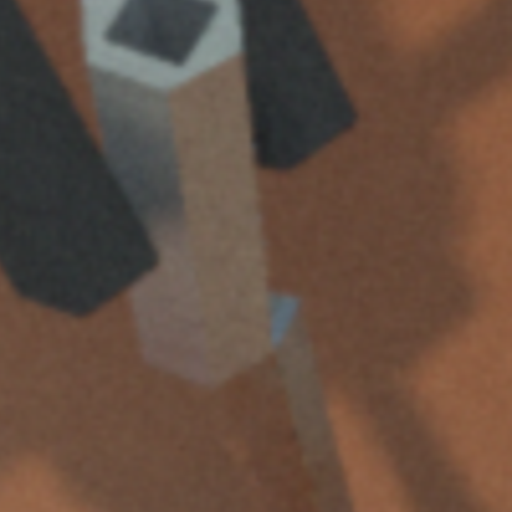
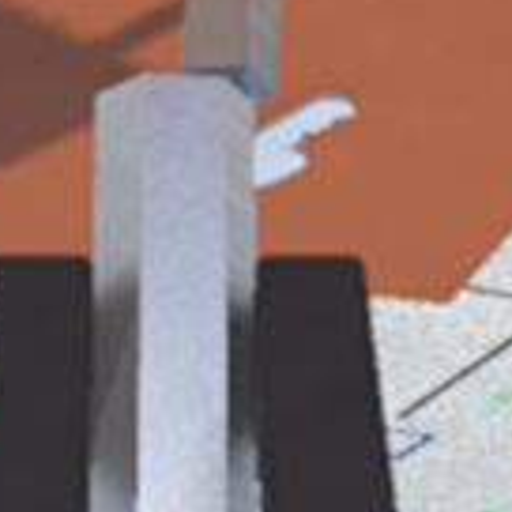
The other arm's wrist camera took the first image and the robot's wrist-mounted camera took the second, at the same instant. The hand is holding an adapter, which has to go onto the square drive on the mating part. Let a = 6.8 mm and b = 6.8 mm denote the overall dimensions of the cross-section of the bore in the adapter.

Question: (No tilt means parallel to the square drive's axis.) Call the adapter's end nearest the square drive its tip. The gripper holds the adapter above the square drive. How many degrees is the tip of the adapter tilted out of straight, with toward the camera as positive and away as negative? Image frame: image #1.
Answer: -4°

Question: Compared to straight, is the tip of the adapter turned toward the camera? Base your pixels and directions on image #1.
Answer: No

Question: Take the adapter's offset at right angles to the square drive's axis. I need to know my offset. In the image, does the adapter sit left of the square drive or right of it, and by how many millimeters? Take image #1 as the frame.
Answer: Left of it, 4 mm

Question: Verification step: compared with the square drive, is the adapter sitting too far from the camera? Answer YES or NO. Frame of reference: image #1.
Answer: NO

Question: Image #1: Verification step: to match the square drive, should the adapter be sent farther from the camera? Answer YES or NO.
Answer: YES

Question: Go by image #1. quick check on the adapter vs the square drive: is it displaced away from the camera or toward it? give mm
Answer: toward the camera, 1 mm

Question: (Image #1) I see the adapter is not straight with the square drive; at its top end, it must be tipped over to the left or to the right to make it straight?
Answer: It must be tipped to the left.

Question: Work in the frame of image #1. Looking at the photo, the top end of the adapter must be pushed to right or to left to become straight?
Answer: left
